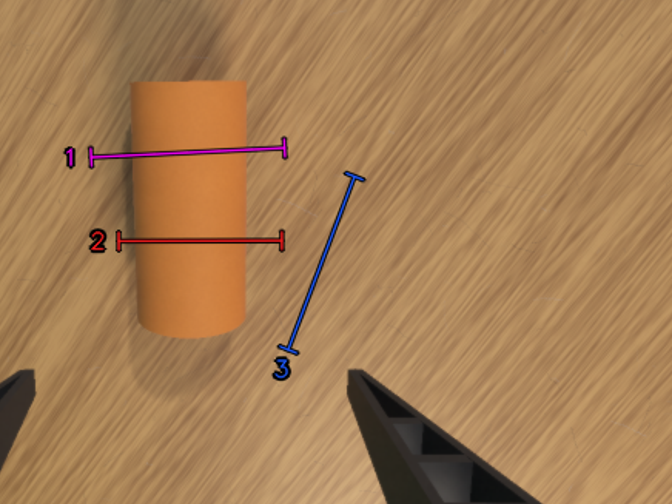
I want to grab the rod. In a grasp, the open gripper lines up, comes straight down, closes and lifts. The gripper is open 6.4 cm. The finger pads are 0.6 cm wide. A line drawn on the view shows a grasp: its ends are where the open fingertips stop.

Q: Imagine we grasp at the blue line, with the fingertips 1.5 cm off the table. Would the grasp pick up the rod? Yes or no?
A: No
